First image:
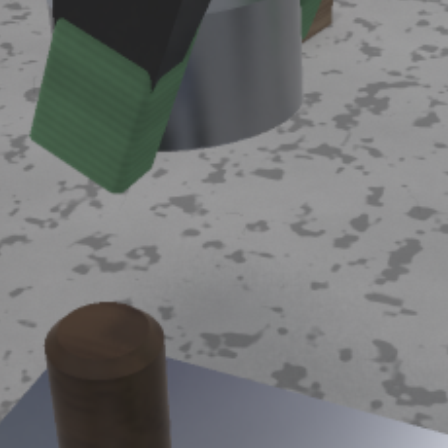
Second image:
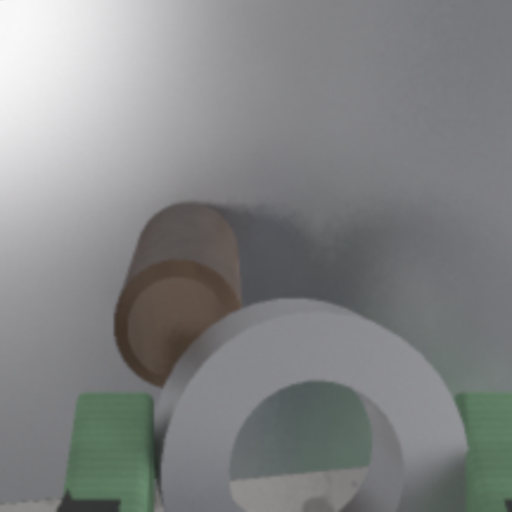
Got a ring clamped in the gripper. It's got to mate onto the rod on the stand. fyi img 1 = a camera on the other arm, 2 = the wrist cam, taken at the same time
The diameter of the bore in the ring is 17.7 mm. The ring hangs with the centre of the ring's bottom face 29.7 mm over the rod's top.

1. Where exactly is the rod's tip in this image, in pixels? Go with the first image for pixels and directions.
(103, 329)
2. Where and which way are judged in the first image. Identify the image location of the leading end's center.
(182, 107)
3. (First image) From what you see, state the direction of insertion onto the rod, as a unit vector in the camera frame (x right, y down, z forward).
[0.08, 0.79, 0.61]
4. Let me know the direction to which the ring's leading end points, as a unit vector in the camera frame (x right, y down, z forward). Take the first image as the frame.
[0.11, 0.86, 0.49]
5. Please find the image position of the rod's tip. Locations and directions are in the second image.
(177, 328)
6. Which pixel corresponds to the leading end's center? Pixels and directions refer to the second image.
(293, 442)
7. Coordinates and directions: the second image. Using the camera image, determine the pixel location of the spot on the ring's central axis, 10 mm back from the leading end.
(307, 460)
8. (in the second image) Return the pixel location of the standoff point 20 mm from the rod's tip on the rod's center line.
(172, 365)
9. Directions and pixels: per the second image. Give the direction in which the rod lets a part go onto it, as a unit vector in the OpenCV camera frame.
[0.00, 0.04, 1.00]
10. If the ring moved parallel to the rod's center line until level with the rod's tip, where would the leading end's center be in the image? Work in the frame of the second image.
(282, 375)
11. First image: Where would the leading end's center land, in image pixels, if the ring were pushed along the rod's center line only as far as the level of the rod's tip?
(190, 291)
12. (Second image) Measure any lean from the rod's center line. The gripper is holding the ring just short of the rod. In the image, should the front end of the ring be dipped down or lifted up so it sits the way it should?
up
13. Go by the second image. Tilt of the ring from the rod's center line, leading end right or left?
Left
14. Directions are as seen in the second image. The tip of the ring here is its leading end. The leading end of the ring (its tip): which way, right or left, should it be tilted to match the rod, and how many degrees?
Right, 6°
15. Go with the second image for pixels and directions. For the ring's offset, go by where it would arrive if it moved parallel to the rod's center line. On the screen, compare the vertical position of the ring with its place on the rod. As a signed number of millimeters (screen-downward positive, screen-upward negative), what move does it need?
-6 mm
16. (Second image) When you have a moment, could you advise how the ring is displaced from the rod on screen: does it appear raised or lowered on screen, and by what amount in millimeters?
Lowered, 6 mm
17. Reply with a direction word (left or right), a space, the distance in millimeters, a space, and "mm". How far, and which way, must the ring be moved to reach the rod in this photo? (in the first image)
left 13 mm
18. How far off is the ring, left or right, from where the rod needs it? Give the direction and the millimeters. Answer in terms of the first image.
13 mm right
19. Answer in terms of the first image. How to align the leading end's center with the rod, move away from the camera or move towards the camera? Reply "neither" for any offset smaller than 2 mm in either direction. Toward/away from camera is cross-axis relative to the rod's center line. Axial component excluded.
Towards
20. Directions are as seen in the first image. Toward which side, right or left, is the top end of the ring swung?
left
